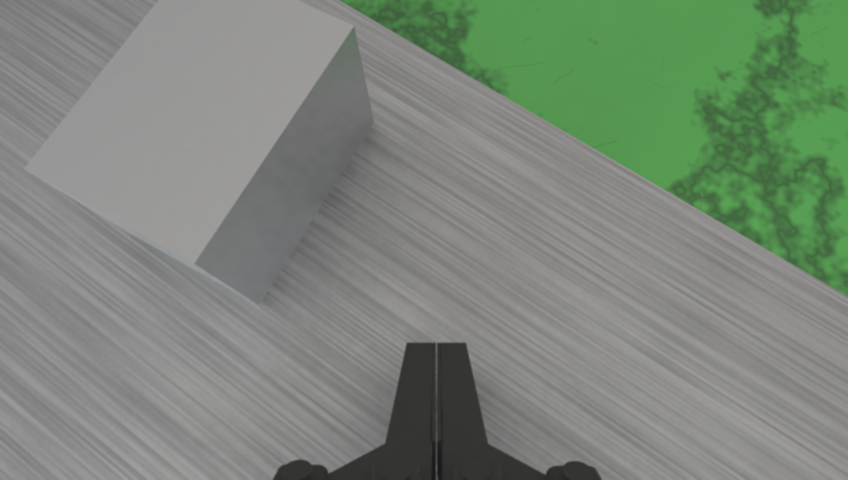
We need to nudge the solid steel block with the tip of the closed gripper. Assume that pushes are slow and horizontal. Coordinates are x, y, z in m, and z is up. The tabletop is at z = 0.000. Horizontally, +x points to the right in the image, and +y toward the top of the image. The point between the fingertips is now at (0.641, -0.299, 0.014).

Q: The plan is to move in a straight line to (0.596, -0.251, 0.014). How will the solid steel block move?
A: It slides along with almost no turn.
